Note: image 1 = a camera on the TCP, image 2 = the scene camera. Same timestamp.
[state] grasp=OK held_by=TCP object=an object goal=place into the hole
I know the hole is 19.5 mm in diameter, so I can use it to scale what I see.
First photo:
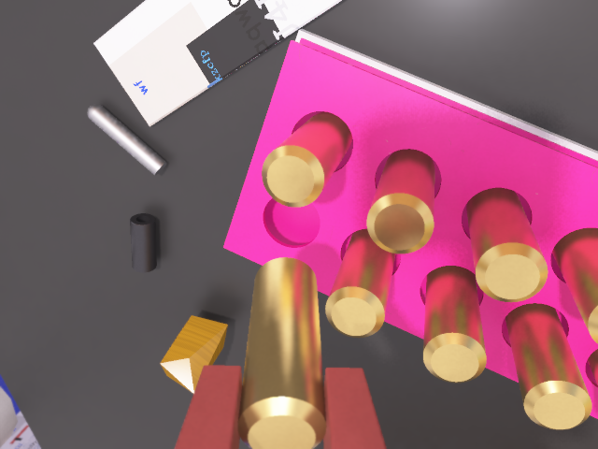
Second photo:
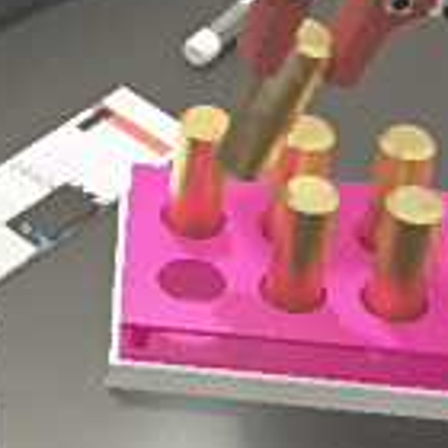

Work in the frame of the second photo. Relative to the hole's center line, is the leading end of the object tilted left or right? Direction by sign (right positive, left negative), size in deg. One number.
-16
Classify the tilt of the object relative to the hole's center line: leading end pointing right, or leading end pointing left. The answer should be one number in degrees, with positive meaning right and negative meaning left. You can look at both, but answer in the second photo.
-16
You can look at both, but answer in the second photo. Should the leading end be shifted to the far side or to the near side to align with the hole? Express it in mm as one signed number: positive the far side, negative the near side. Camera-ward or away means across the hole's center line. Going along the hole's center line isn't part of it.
-4
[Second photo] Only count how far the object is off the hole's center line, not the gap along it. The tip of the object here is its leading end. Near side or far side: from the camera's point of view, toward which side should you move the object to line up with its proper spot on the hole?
Near side
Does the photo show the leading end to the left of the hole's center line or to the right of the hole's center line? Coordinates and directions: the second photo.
right
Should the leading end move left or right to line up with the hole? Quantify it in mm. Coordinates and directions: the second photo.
8 mm left
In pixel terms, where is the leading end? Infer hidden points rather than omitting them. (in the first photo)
[285, 278]
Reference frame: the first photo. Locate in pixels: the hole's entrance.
[291, 220]
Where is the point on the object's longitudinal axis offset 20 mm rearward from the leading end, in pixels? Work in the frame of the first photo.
[284, 331]
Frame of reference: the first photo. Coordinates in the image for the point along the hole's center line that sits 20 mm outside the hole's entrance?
[273, 246]
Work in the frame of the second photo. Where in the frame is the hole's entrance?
[191, 280]
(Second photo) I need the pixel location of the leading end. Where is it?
[238, 167]
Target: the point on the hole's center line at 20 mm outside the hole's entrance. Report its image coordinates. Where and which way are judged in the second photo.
[199, 225]
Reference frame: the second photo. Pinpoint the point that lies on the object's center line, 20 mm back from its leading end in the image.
[267, 112]
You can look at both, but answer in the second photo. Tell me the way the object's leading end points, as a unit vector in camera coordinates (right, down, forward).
[-0.33, 0.73, 0.59]
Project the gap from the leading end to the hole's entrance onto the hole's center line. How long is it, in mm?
38 mm
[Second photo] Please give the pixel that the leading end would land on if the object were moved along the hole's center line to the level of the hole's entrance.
[221, 275]
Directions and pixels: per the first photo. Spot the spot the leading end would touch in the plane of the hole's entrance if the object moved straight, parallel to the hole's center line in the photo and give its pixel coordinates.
[317, 222]
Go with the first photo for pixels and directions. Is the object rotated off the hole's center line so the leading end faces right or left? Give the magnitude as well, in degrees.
15° left
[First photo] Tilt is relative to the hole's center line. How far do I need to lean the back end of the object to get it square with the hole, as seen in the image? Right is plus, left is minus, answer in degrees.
-15°
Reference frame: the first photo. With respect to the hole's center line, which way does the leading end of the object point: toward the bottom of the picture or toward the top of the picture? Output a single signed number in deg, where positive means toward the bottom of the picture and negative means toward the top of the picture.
-6
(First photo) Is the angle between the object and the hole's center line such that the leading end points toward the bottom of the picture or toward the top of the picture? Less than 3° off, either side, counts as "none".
up
